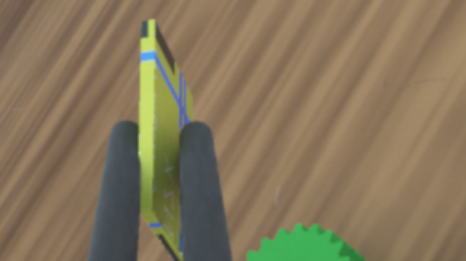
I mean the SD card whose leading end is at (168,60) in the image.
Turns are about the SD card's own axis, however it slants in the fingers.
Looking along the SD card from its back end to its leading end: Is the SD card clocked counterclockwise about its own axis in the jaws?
Yes

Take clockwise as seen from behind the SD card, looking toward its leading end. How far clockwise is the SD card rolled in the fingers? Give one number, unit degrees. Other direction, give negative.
-16
